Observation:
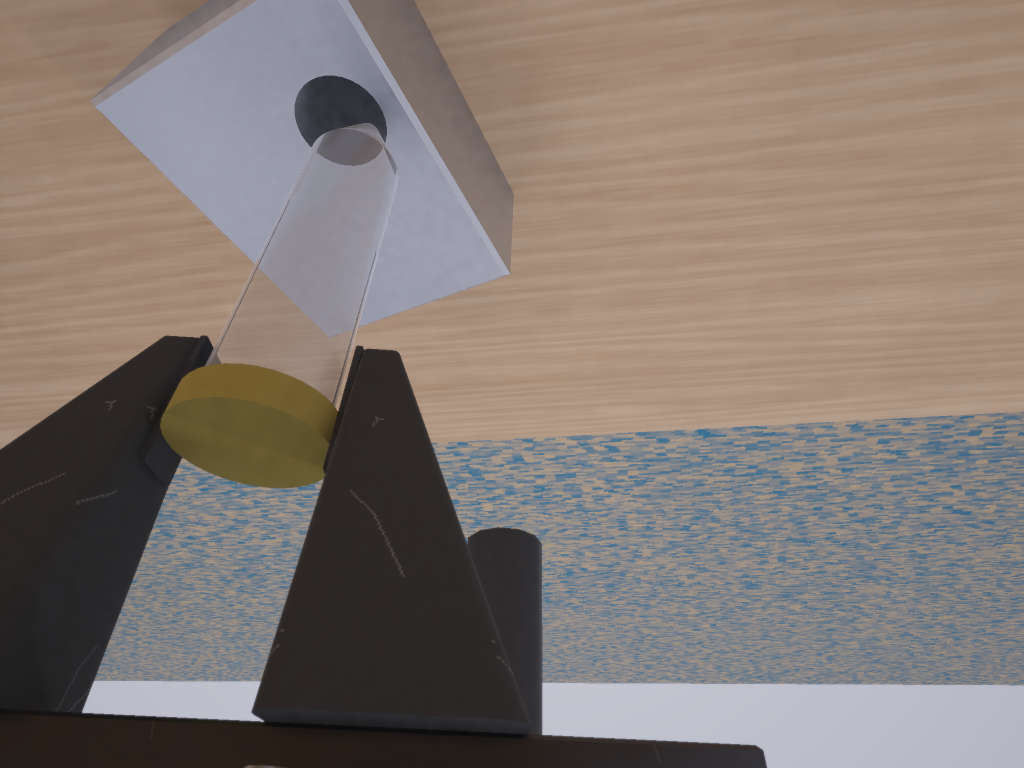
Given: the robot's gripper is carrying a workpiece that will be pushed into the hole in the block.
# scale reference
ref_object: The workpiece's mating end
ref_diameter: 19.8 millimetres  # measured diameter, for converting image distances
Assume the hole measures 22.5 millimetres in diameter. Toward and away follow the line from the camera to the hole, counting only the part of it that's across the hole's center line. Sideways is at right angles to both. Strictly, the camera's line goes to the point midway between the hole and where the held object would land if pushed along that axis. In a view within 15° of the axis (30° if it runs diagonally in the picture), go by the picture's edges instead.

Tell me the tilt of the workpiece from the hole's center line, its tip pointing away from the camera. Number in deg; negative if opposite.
0
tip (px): (368, 132)
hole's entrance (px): (341, 123)
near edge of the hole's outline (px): (356, 83)
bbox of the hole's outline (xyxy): [294, 75, 386, 165]
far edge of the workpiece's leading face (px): (365, 140)
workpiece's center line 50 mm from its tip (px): (320, 262)
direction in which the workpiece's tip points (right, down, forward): [0.03, -0.78, 0.63]
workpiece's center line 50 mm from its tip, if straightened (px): (320, 262)
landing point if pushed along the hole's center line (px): (371, 126)
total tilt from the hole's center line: 0 degrees
